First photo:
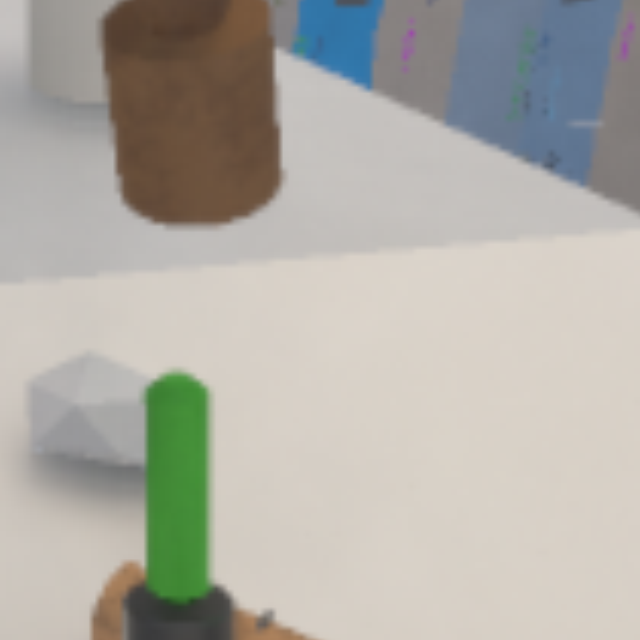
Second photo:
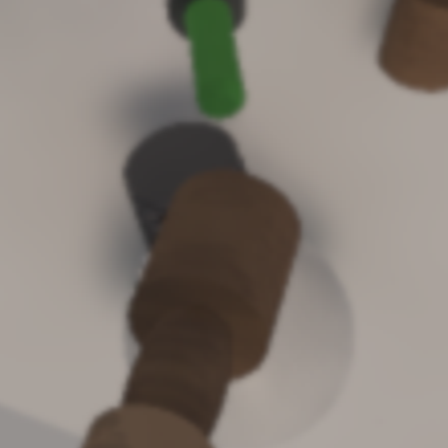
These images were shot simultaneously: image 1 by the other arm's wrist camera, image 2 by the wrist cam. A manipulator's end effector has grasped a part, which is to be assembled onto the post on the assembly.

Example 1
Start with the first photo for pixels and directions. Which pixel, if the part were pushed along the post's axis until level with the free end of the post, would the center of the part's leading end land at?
(201, 382)
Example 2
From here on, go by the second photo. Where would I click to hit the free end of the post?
(222, 105)
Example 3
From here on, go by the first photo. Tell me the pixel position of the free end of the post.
(176, 377)
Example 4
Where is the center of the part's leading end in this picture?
(200, 184)
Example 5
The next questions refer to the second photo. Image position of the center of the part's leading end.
(235, 221)
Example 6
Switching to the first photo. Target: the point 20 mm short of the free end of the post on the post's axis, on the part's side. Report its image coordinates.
(175, 216)
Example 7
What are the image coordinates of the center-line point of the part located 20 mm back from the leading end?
(185, 31)
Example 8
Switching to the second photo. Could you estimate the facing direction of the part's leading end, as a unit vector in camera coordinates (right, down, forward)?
[0.31, -0.57, 0.76]
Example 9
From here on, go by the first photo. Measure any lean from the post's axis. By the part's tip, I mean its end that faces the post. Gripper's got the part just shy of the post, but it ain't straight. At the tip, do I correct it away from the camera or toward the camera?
Toward
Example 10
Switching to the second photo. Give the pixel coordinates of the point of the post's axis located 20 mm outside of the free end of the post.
(235, 184)
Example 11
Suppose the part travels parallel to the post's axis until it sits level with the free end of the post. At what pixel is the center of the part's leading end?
(220, 122)
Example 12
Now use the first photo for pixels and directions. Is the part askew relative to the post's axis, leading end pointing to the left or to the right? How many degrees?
right, 4 deg
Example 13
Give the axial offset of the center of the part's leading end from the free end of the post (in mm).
24.3 mm
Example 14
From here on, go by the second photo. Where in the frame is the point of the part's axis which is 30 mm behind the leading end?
(179, 380)
